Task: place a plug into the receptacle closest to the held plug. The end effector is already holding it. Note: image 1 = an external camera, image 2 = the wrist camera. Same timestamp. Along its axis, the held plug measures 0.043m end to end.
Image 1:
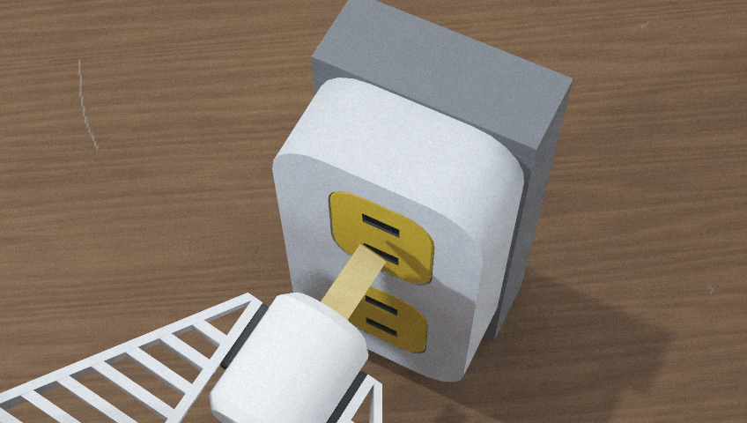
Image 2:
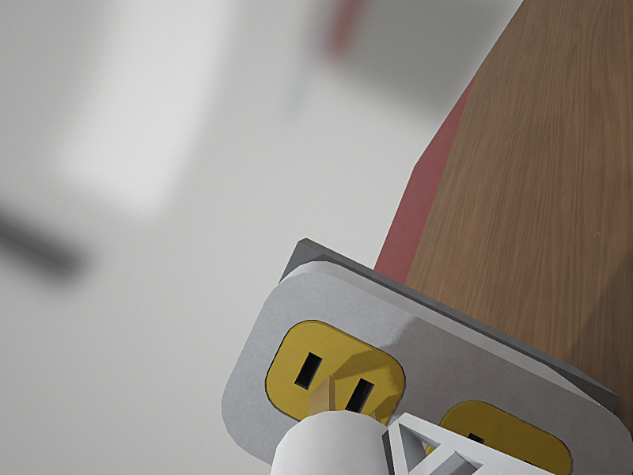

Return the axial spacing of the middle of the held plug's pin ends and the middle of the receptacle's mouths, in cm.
0.4
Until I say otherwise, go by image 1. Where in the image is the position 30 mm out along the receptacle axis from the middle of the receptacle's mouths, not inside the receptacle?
(310, 364)
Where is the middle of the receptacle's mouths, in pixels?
(380, 240)
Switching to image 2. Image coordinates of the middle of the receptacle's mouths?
(334, 384)
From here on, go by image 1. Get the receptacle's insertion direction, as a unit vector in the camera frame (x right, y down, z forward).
[0.45, -0.79, 0.42]
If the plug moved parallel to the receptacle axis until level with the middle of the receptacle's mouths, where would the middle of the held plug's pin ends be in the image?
(376, 245)
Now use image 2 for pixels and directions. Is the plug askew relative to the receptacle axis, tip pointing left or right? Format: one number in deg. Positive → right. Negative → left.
-3
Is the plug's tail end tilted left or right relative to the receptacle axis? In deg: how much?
3° right
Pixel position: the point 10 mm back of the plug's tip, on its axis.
(346, 440)
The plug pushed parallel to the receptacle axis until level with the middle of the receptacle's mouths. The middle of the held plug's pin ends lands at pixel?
(344, 394)
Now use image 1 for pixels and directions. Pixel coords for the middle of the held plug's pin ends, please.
(368, 258)
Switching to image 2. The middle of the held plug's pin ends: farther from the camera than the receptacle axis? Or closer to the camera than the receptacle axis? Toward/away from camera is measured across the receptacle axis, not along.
farther
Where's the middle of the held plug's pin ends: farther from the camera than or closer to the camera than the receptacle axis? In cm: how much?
0.2 cm farther
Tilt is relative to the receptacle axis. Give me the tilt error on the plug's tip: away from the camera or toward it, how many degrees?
Toward the camera, 7°
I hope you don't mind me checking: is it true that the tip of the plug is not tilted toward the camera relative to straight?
No
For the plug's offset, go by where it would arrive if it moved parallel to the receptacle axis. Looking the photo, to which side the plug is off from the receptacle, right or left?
Right
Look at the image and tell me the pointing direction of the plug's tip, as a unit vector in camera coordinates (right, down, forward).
[0.04, -0.19, 0.98]
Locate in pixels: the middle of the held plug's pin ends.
(344, 403)
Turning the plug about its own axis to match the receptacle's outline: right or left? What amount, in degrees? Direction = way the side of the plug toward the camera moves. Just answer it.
16° left
